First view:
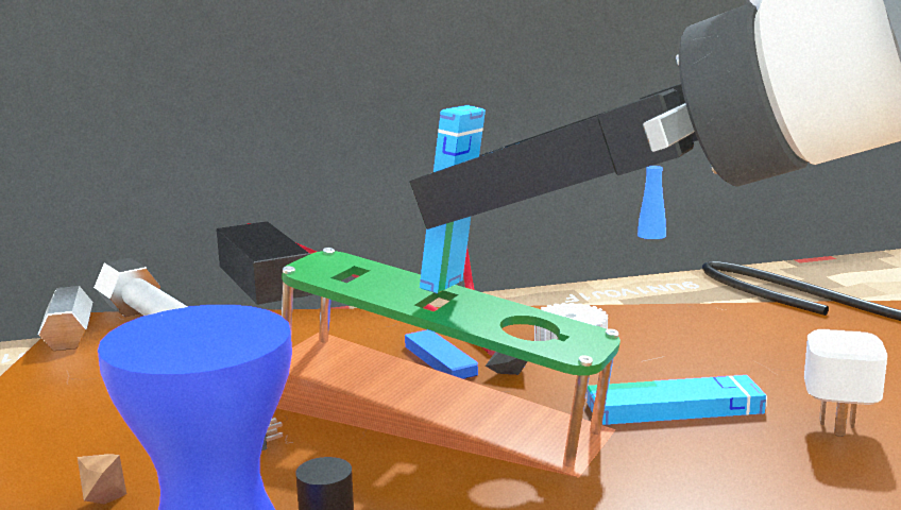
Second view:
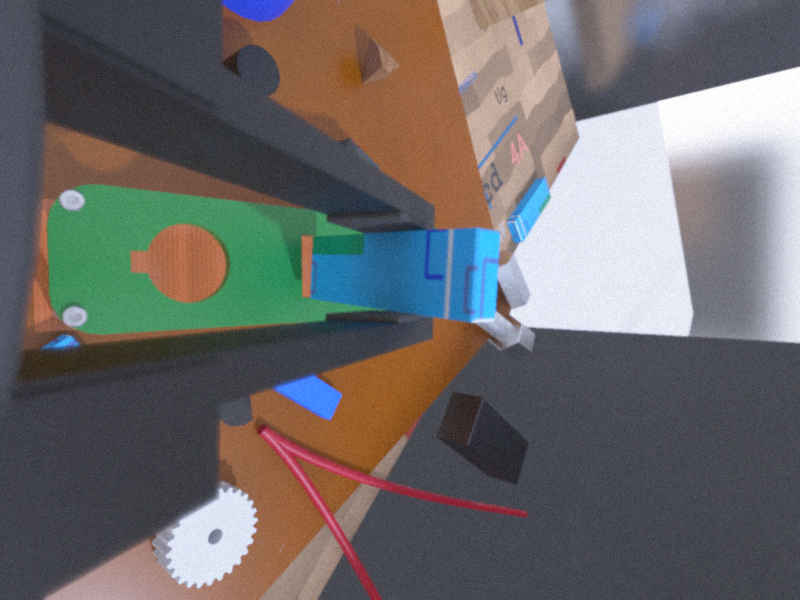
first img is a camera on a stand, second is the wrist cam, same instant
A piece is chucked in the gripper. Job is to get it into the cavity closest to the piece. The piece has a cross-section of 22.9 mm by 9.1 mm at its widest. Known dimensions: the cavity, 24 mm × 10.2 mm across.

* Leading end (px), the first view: (441, 285)
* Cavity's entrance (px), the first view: (436, 300)
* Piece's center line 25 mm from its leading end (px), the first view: (447, 231)
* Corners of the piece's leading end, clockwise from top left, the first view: (421, 288), (445, 277), (460, 282), (436, 293)
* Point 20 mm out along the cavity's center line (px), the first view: (441, 258)
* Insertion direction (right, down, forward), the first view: [-0.10, 0.93, 0.35]
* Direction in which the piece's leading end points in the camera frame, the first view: [-0.12, 0.95, 0.30]
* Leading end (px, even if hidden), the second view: (321, 268)
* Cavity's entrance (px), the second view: (313, 266)
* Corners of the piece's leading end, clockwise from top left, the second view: (313, 238), (331, 240), (328, 296), (311, 296)
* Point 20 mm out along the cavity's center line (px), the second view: (342, 264)
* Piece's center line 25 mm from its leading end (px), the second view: (360, 270)
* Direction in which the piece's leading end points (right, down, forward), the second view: [-0.65, -0.08, 0.75]
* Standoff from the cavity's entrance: 6.9 mm
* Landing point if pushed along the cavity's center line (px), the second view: (311, 268)
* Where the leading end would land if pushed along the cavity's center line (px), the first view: (439, 299)
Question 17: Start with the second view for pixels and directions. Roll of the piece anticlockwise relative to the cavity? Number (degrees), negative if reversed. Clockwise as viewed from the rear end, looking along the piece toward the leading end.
-1
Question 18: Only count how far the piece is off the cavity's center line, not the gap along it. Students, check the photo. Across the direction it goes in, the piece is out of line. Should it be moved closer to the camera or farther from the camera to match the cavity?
Farther
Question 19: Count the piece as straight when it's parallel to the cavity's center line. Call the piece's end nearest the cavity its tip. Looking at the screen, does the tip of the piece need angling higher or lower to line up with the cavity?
Lower
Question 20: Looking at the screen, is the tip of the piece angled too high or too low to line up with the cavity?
Too high
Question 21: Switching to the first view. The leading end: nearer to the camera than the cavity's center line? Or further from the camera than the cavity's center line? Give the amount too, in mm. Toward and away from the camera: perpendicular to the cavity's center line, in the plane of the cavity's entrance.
Further, 0.5 mm
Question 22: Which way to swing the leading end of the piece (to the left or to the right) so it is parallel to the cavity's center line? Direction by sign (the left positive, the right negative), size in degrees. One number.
-1
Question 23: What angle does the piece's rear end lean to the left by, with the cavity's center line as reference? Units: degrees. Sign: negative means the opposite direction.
-1
